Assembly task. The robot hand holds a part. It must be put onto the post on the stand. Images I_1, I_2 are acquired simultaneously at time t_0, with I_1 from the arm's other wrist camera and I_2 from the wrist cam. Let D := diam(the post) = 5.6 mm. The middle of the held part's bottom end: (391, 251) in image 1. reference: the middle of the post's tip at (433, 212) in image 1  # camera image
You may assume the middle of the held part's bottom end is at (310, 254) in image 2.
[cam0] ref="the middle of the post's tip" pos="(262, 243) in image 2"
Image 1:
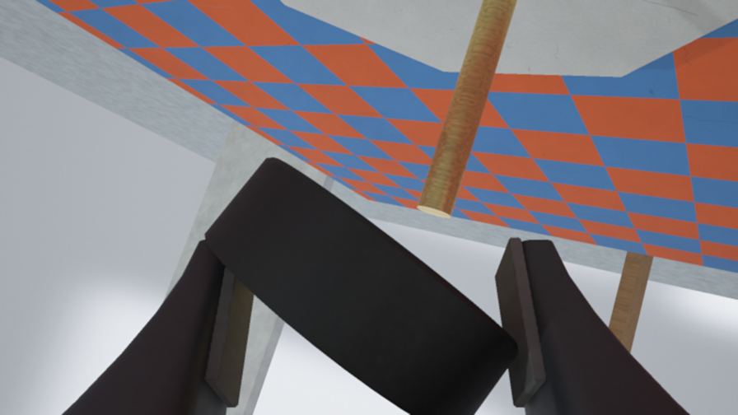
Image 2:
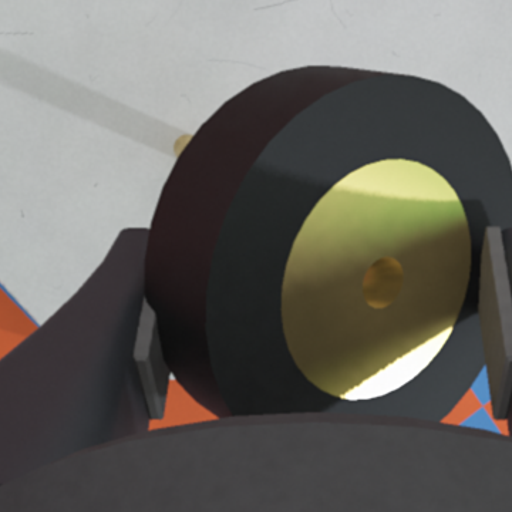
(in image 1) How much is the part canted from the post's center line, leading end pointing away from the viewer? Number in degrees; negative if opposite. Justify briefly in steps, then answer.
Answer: If it were straight, the part would be seen about 85° from end-on
It's seen about 87° from end-on
Its tail end leans 87 - 85 = 2° away from the viewer, so its leading end points toward the viewer
Answer: -2

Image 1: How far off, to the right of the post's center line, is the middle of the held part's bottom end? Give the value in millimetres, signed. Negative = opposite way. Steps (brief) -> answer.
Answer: Leading end at (391, 251), post at (433, 212)
Gap along the axis ≈ 8.0 mm
Pushed straight on, it lands at (406, 204)
Its miss has a component of 28.2 px to the left
Scale that way ≈ 6.28 px/mm
Offset = 28.2 / 6.28 = 4.5 mm
Answer: -4.5

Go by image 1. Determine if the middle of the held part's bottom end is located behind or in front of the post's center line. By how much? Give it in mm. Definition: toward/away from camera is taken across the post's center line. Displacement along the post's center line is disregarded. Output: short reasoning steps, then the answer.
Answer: Image 1: leading end at (391, 251), post at (433, 212)
Image 2: leading end at (310, 254), post at (262, 243)
Let g be the gap along the axis, d the offset away from image 1's camera, and s the offset to the right in image 1
s ≈ -4.5 mm
In image 1 it looks 7.9 mm out along the axis: 0.98 g + 0.18 d = 7.9
In image 2 it looks 4.9 mm out along the axis: 0.38 g - 0.78 d - 0.5 s = 4.9
Solving: g = 8.0 mm, d = 0.5 mm
Answer: Behind, 0.5 mm

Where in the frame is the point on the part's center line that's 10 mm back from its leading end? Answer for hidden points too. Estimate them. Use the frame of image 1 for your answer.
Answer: (352, 302)

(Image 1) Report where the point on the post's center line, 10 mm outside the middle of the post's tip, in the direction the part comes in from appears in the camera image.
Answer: (415, 272)

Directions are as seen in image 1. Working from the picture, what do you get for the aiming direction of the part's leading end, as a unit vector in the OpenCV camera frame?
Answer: [0.61, -0.79, 0.10]

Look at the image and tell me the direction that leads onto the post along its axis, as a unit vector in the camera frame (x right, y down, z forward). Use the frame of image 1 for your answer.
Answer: [0.31, -0.94, 0.16]

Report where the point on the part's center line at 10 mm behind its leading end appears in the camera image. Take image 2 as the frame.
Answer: (357, 272)

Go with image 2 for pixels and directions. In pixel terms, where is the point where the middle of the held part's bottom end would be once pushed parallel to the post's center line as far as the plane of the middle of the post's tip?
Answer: (293, 236)
